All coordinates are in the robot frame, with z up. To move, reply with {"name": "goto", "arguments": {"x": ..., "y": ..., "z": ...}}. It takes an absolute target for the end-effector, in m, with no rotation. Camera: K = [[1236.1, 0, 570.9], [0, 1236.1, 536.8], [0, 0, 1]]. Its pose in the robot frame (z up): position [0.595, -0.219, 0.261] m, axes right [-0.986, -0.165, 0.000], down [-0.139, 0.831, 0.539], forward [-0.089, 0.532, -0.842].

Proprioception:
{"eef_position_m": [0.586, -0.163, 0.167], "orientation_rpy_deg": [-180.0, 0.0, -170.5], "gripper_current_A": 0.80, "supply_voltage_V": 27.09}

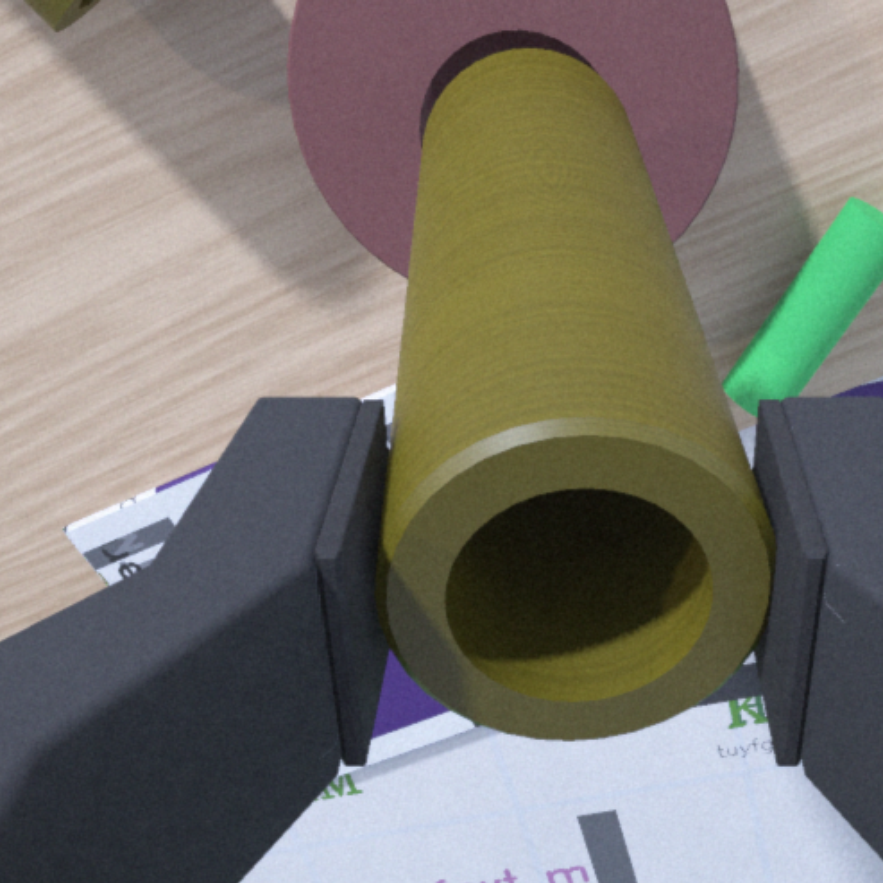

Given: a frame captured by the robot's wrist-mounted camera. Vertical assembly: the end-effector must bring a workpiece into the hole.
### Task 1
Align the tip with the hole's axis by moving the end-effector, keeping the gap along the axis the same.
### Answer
{"name": "goto", "arguments": {"x": 0.588, "y": -0.161, "z": 0.167}}
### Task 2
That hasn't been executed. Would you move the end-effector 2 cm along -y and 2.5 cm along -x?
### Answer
{"name": "goto", "arguments": {"x": 0.561, "y": -0.183, "z": 0.167}}
